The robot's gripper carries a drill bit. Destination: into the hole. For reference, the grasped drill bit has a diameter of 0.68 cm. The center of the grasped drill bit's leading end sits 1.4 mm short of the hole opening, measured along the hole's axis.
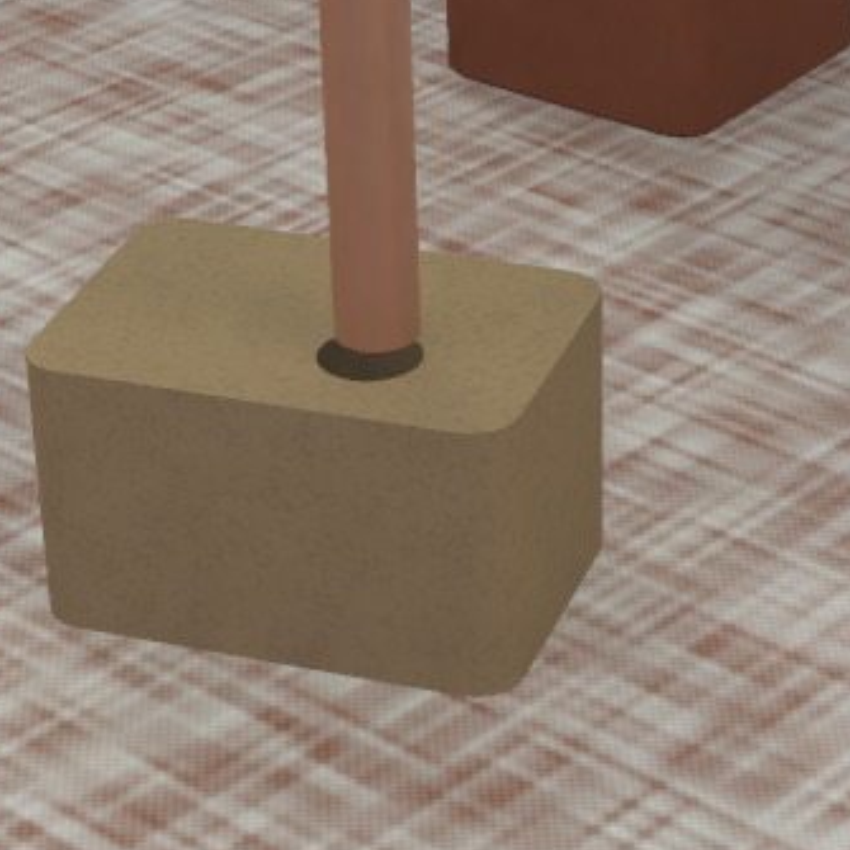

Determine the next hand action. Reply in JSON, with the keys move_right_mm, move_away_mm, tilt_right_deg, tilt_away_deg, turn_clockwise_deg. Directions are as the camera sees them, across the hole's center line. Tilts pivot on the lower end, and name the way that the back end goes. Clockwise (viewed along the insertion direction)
{"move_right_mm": -0.6, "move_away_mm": 0.0, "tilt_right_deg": 0, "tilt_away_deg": 0, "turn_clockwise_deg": 0}
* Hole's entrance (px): (370, 355)
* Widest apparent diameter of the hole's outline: 108 px
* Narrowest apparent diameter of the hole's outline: 51 px
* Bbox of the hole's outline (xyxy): [315, 330, 424, 381]
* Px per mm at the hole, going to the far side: 6.1
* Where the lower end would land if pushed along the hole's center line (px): (378, 355)
